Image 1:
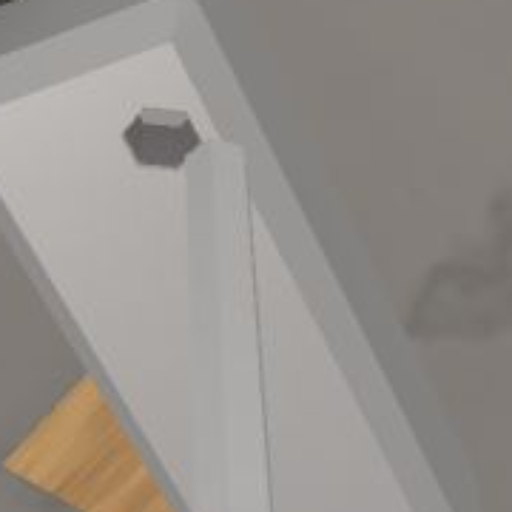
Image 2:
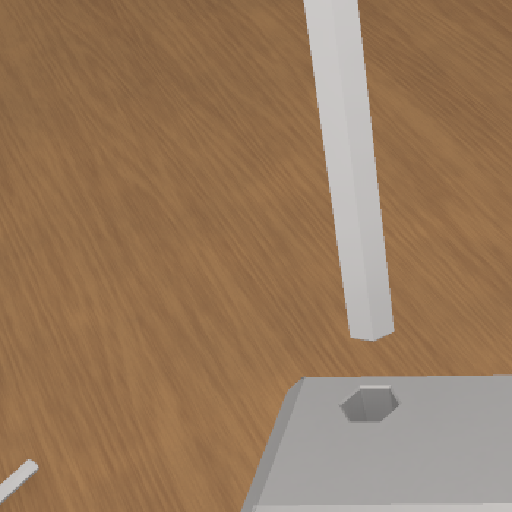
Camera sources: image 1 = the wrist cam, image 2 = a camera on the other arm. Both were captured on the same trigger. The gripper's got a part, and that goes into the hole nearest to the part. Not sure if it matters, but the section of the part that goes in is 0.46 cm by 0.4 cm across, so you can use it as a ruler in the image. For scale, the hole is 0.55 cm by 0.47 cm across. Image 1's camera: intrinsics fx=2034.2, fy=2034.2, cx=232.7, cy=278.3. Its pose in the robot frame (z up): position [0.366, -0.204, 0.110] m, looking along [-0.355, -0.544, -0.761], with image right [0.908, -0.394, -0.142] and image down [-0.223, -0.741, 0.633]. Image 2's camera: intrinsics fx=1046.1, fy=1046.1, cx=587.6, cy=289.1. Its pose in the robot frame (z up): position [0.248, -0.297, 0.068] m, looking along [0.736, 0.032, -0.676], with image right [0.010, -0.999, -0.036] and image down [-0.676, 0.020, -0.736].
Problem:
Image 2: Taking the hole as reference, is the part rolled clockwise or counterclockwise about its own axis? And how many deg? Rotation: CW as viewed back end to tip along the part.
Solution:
Clockwise, 14°
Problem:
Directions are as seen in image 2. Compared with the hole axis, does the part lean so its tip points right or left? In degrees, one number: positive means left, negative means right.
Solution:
2
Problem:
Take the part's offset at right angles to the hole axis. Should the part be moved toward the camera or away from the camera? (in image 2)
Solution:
toward the camera
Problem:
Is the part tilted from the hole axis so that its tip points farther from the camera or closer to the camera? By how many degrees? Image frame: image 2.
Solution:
Closer, 1°
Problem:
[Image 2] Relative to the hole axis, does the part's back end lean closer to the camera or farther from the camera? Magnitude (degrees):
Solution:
Farther, 1°
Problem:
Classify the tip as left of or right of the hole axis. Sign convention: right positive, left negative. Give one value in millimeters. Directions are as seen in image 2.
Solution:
1.3
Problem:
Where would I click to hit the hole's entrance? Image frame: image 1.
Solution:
[161, 139]
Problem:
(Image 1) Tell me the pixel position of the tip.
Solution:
[216, 162]
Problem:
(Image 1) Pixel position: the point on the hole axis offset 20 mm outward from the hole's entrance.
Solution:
[149, 313]
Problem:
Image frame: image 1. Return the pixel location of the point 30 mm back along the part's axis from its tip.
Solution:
[232, 464]
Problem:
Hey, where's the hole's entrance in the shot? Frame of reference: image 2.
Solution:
[369, 403]
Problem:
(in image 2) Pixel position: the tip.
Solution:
[371, 329]
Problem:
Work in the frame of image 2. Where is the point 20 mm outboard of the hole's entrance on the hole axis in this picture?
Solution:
[335, 218]
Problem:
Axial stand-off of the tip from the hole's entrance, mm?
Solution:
5.3 mm
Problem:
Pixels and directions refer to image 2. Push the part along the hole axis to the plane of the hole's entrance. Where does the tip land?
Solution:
[379, 373]
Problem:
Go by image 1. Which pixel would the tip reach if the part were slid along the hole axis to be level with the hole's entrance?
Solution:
[218, 120]
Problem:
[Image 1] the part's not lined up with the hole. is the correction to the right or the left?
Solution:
to the left
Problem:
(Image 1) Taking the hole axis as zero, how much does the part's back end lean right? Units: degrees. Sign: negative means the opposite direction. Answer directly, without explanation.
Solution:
3
